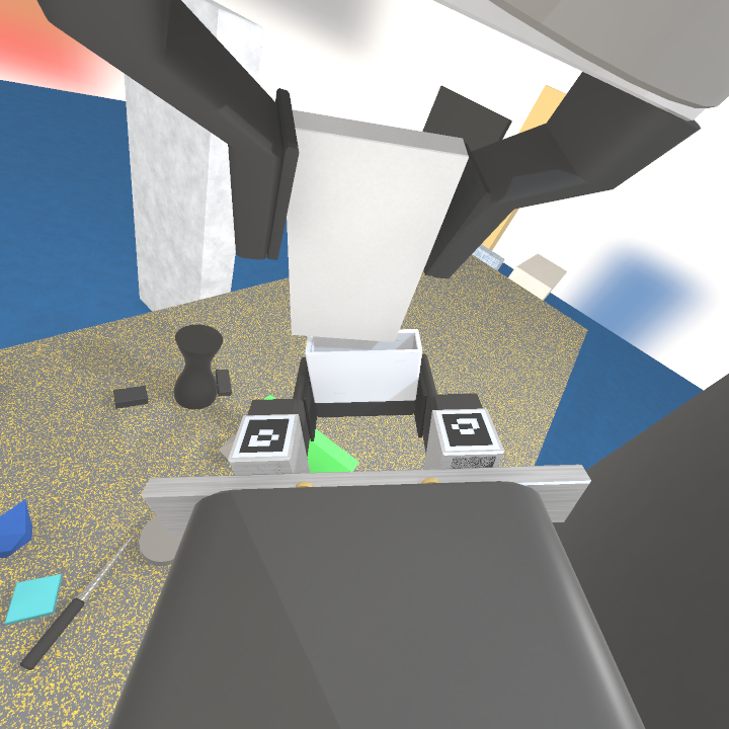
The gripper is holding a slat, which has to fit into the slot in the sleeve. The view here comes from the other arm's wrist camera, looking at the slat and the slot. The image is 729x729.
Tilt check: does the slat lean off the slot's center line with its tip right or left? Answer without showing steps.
Left
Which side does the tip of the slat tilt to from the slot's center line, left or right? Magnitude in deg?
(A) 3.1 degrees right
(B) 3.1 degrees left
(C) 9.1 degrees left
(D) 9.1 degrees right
C
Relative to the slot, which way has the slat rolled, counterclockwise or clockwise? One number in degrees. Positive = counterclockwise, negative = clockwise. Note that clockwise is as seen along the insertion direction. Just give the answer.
0.8
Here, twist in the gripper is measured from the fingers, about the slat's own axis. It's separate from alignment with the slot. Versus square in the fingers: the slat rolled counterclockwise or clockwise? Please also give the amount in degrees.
Clockwise, 11.2 degrees
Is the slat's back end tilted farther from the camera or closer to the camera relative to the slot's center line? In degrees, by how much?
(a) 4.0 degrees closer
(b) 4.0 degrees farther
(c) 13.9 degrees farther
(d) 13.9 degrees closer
d
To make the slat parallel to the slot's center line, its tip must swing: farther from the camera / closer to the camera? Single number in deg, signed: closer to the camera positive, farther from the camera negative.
13.9
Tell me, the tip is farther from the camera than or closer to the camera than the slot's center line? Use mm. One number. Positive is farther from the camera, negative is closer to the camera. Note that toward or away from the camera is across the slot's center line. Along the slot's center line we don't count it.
0.6
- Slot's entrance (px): (363, 341)
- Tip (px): (344, 330)
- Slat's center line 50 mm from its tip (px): (367, 199)
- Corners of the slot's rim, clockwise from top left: (312, 334), (414, 331), (417, 348), (310, 351)
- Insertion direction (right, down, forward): [0.01, 0.71, 0.71]
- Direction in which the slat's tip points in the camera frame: [-0.16, 0.52, 0.84]
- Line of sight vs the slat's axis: 36.5 degrees
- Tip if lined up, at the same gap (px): (363, 331)
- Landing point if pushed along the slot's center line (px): (344, 341)
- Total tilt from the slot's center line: 16.6 degrees
